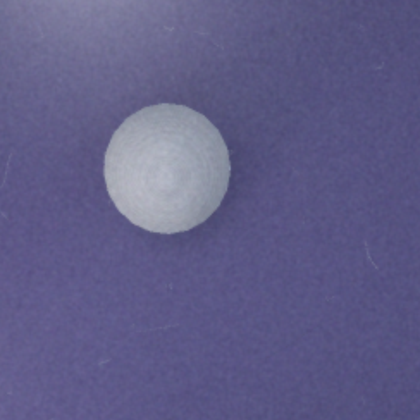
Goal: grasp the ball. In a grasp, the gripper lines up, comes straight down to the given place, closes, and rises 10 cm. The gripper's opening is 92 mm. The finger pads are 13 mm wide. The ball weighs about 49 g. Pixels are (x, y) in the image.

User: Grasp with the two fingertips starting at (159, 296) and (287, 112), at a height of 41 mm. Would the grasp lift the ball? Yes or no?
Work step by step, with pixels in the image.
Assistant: Way in: clear.
The fingers overlap it by 4 mm from their tips.
They meet a corner or a slope.
That's too steep for friction to hold.
Answer: No
